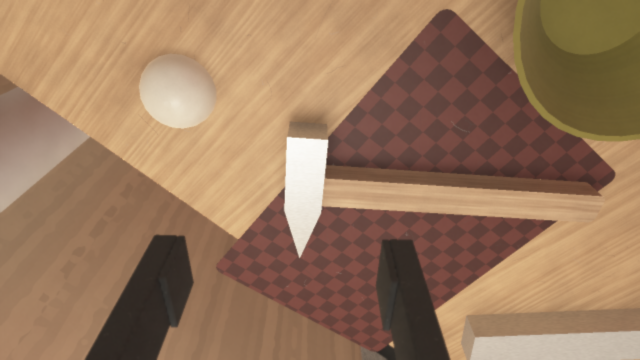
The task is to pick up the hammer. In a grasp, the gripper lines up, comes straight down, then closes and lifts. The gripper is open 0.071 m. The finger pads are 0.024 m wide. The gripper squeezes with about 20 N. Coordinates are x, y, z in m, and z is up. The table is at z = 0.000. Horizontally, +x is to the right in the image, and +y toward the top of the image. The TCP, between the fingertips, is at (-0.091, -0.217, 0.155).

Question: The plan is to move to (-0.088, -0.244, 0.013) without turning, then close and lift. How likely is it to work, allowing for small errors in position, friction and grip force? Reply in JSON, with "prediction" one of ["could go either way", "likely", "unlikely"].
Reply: {"prediction": "likely"}

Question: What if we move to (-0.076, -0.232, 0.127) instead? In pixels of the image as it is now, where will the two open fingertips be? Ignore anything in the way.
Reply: (245, 242) and (401, 245)

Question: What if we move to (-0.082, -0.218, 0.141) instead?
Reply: (223, 238) and (397, 241)

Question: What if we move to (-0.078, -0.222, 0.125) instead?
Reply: (240, 222) and (398, 225)

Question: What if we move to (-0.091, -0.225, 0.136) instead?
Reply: (205, 242) and (371, 245)

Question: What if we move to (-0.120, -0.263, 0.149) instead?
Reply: (146, 328) and (305, 330)

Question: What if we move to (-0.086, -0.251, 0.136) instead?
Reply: (226, 286) and (379, 288)

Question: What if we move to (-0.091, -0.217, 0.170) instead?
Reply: (177, 291) and (384, 294)
